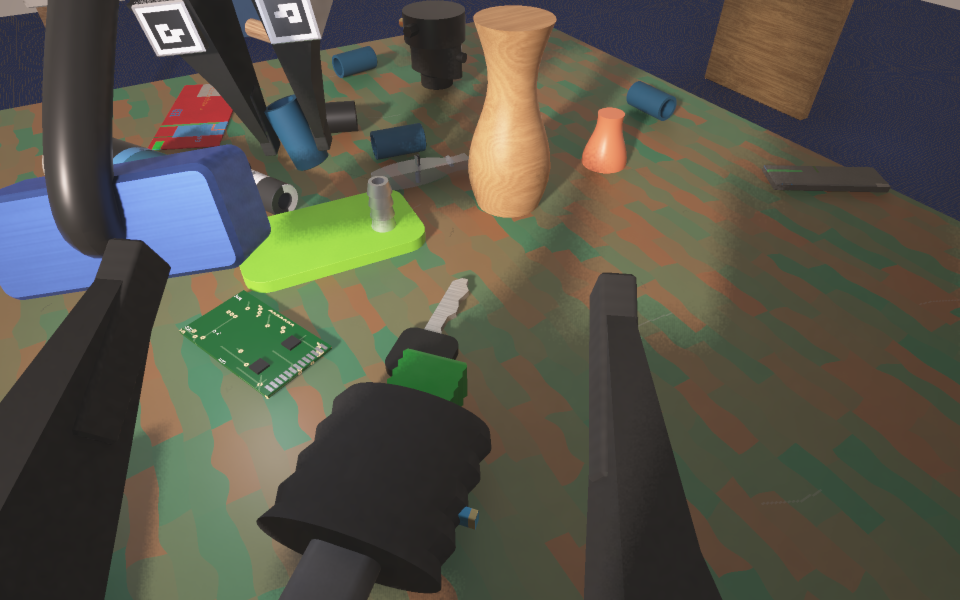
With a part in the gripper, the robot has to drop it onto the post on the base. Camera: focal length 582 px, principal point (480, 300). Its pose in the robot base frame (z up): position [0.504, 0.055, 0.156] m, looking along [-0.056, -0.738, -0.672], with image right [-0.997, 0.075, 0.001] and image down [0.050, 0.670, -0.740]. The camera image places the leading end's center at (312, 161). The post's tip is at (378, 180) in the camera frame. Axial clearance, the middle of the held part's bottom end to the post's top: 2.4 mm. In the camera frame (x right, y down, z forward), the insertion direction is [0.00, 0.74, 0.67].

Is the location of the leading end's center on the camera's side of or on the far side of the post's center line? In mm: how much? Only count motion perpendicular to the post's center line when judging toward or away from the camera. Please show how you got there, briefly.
Leading end at (312, 161), post at (378, 180)
Gap along the axis ≈ 2.4 mm
Pushed straight on, it lands at (313, 166)
Its miss has a component of 22.1 px away from the camera
Scale that way ≈ 1.17 px/mm
Offset = 22.1 / 1.17 = 18.9 mm
Answer: Far side, 18.9 mm
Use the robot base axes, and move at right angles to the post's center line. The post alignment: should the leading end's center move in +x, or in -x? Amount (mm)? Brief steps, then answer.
Move right ≈ 25.6 mm, along [-0.98, -0.18, 0.00]
Move away from the camera ≈ -18.9 mm, along [0.18, -0.98, 0.00]
x: 25.6 × -0.98 + -18.9 × 0.18 = -28.5 mm
Answer: -x, 28.5 mm
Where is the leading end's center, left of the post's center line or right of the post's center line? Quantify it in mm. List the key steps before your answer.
Leading end at (312, 161), post at (378, 180)
Gap along the axis ≈ 2.4 mm
Pushed straight on, it lands at (313, 166)
Its miss has a component of 60.8 px left
Scale that way ≈ 2.37 px/mm
Offset = 60.8 / 2.37 = 25.7 mm
Answer: Left, 25.7 mm
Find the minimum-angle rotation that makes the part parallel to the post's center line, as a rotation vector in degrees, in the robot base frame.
[-5, -18, 0]
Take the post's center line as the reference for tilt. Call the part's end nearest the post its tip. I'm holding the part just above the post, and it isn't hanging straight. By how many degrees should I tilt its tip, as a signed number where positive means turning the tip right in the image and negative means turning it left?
-17°
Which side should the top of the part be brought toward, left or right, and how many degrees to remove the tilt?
Right, 17°
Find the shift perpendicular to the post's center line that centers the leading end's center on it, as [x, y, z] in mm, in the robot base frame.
[-28.6, 14.0, 0.0]
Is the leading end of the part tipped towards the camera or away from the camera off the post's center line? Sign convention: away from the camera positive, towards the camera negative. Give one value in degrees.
-8
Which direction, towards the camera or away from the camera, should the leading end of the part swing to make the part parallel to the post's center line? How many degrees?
Away, 8 deg
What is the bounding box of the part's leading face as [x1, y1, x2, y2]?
[297, 152, 328, 171]
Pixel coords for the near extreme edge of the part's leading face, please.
(312, 168)
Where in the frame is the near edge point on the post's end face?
(379, 186)
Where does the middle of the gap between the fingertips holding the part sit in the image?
(299, 147)
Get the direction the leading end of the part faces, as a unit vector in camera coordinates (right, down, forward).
[0.32, 0.74, 0.60]
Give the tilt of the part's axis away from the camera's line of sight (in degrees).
72 deg
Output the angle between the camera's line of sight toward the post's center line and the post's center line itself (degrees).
60 deg
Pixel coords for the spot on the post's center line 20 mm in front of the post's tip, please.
(372, 136)
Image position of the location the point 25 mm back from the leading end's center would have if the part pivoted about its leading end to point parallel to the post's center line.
(301, 106)
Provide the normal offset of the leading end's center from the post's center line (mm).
31.8 mm
